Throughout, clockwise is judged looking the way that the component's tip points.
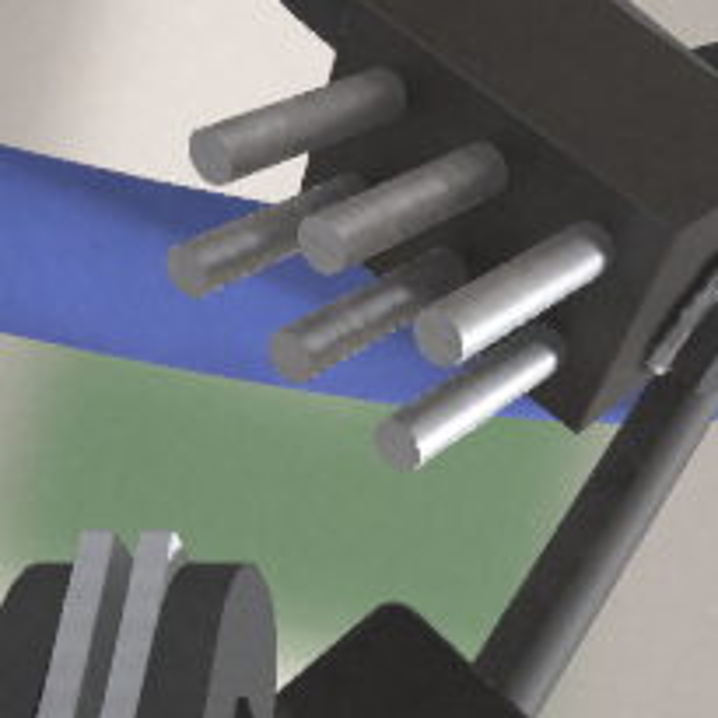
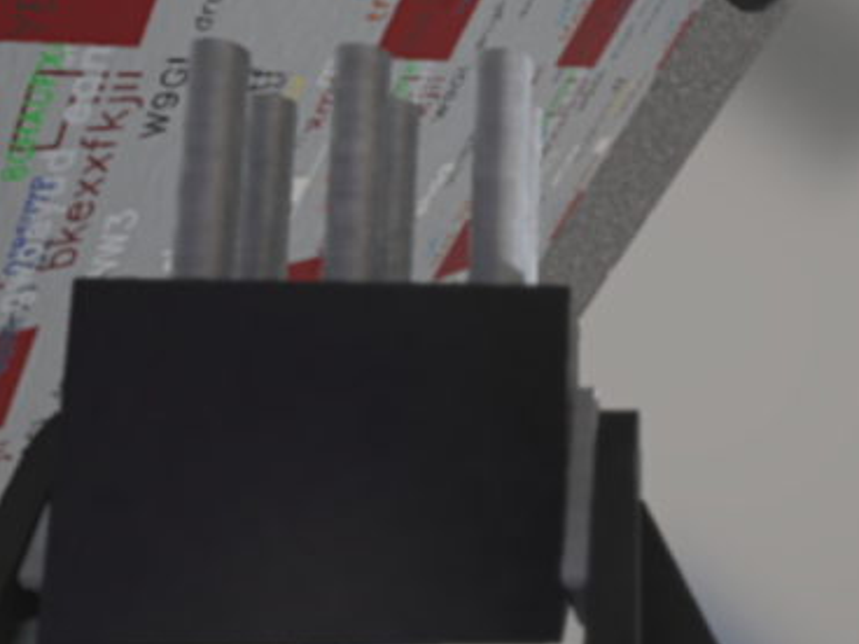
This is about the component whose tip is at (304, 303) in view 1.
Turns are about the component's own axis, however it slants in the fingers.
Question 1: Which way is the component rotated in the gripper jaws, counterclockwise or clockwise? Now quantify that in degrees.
4.1° clockwise
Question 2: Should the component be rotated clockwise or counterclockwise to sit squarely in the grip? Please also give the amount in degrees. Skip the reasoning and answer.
4.1° counterclockwise
